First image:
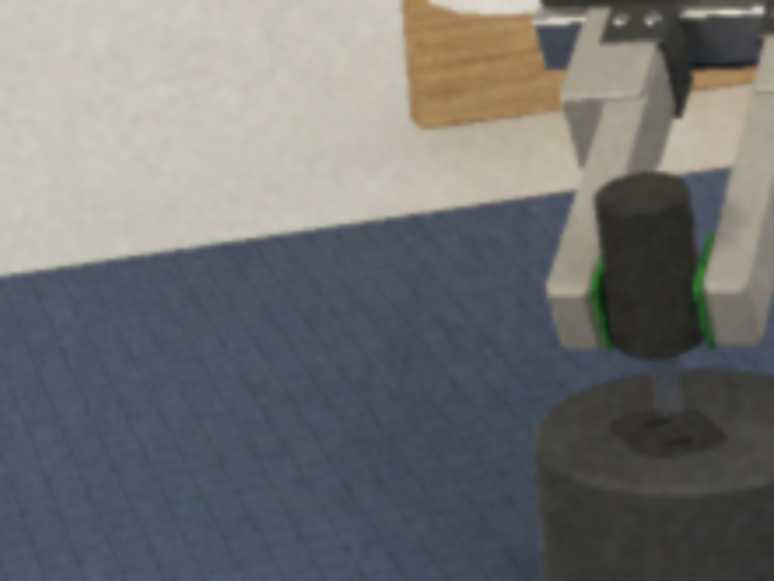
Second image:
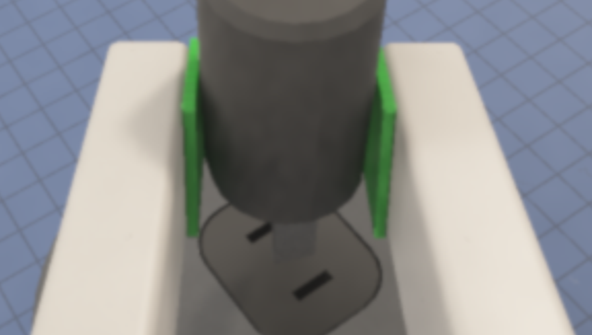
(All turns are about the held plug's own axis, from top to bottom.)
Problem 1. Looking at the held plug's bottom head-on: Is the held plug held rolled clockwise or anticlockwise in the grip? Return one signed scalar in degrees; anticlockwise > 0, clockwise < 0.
-17
